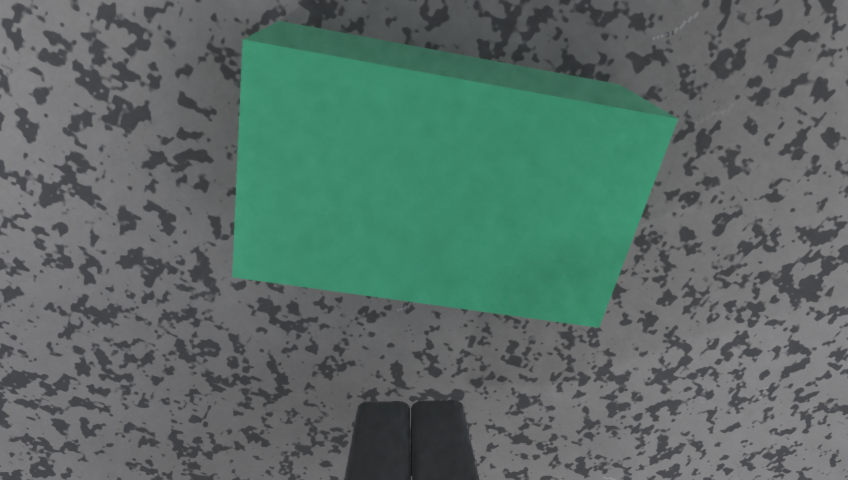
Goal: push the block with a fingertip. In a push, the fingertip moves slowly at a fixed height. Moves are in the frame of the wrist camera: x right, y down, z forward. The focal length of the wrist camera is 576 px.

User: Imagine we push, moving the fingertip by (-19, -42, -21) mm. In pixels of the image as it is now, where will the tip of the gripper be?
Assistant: (286, 221)

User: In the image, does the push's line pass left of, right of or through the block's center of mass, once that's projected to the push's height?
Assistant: Left of it

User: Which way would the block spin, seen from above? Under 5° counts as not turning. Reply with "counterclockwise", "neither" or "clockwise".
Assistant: clockwise
